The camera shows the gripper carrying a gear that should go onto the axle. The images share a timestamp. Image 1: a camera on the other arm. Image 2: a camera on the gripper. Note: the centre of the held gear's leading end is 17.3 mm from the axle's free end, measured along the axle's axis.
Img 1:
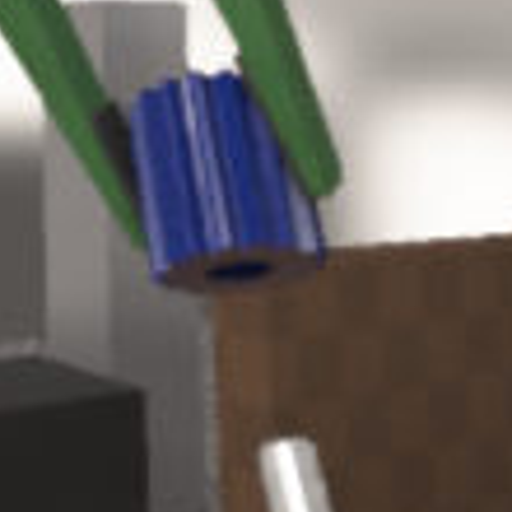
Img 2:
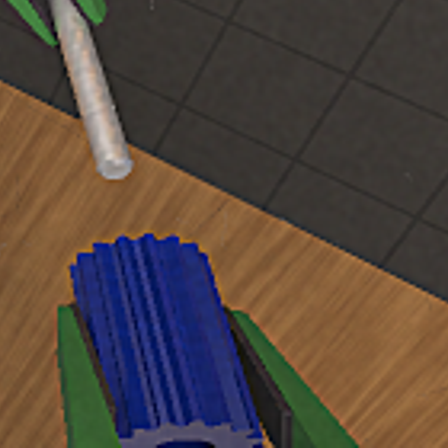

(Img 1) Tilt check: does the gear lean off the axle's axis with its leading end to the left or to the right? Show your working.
Leading end at (239, 271)
20 mm back along its center line: (210, 111)
If it were straight, that would be at (202, 114)
The difference has a component of 8.7 px to the right
At about 8.06 px/mm, that's 8.7 / 8.06 = 1.1 mm
Its rear end leans asin(1.1 / 20) = 3° that way, so its leading end points to the left
So: Left
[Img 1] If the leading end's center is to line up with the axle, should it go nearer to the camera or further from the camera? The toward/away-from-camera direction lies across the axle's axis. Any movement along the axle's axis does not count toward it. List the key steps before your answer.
Img 1: leading end at (239, 271), axle at (284, 444)
Img 2: leading end at (137, 266), axle at (116, 171)
Let g be the gap along the axis, d the offset away from img 1's camera, and s the offset to the right in img 1
s ≈ -0.3 mm
In img 1 it looks 18.4 mm out along the axis: 0.98 g - 0.19 d = 18.4
In img 2 it looks 12.3 mm out along the axis: 0.9 g + 0.42 d + 0.08 s = 12.3
Solving: g = 17.3 mm, d = -7.7 mm
So: Further
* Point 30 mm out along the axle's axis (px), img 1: (222, 191)
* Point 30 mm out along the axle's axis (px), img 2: (182, 388)
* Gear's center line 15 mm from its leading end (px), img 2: (168, 390)
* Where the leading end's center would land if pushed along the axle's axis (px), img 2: (103, 150)
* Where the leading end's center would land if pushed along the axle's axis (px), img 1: (278, 429)
